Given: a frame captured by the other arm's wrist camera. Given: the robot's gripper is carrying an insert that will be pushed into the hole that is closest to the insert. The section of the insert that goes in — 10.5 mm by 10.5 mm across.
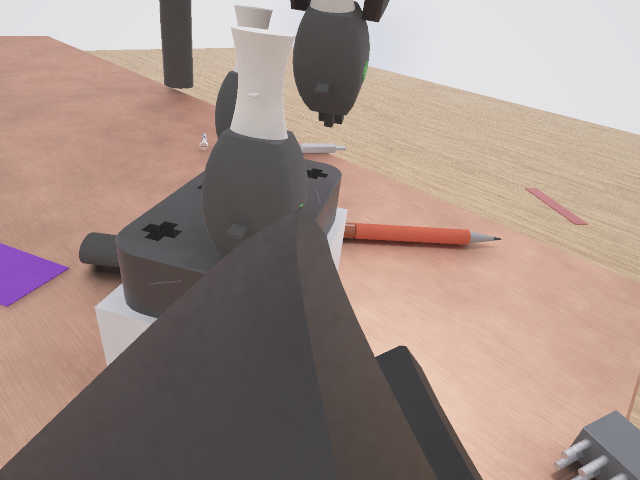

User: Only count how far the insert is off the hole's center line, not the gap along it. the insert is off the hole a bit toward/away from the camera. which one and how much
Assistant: away, 2.2 mm
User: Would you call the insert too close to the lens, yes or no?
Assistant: No
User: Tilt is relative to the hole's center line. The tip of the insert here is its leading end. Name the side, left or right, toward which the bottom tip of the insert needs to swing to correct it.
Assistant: left
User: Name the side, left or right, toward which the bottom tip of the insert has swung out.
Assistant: right
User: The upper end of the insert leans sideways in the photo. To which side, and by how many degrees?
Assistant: Left, 6°
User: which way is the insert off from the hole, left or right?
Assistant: right
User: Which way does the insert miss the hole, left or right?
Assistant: right
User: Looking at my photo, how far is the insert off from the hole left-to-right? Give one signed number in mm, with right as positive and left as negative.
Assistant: +4.6 mm
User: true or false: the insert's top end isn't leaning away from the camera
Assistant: true
